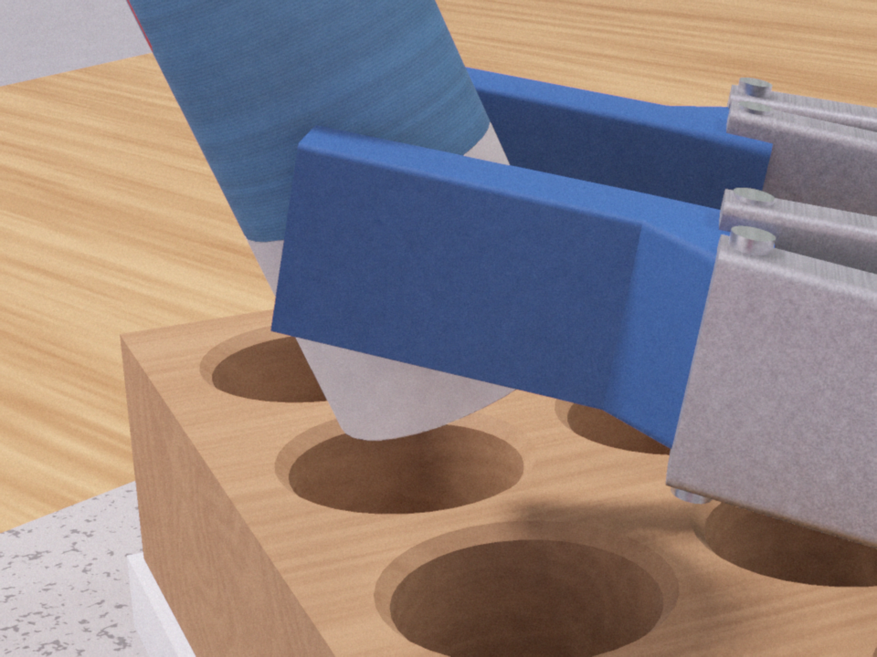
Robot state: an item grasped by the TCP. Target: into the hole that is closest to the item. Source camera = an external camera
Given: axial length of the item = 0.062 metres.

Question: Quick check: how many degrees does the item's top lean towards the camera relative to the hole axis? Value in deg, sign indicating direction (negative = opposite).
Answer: -1
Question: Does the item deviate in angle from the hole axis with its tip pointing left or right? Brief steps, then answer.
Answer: Tip at (459, 372)
30 mm back along its center line: (359, 161)
If it were straight, that would be at (449, 141)
The difference has a component of 91.8 px left
At about 8.24 px/mm, that's 91.8 / 8.24 = 11.1 mm
Its top leans asin(11.1 / 30) = 22° that way, so its tip points right
Answer: Right
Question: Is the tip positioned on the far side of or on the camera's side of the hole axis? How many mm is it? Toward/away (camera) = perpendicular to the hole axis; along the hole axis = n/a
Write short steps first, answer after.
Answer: Tip at (459, 372), hole at (525, 587)
Gap along the axis ≈ 29.1 mm
Pushed straight in, it lands at (468, 577)
Its miss has a component of 11.9 px away from the camera
Scale that way ≈ 3.59 px/mm
Offset = 11.9 / 3.59 = 3.3 mm
Answer: Far side, 3.3 mm
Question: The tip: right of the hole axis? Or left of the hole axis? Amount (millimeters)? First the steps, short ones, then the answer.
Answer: Tip at (459, 372), hole at (525, 587)
Gap along the axis ≈ 29.1 mm
Pushed straight in, it lands at (468, 577)
Its miss has a component of 56.9 px left
Scale that way ≈ 7.66 px/mm
Offset = 56.9 / 7.66 = 7.4 mm
Answer: Left, 7.4 mm
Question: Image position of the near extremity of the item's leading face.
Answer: (459, 421)
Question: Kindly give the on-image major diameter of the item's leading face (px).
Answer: 260 px
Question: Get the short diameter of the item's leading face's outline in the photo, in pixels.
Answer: 84 px
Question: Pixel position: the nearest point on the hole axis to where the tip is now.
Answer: (519, 379)
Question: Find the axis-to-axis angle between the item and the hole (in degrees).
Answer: 22°
